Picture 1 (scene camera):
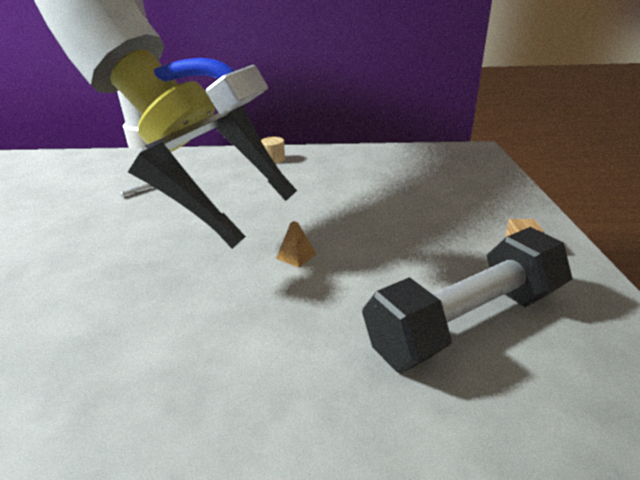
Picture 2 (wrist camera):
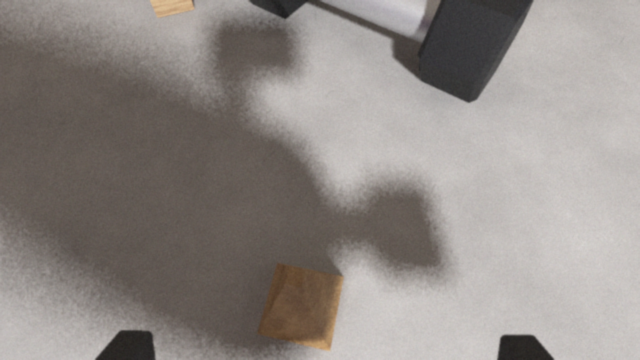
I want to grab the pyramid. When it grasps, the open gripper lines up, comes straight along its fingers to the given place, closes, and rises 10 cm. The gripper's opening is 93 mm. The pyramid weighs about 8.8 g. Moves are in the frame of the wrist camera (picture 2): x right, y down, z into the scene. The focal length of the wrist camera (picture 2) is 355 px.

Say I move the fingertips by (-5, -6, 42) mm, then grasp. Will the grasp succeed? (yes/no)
yes
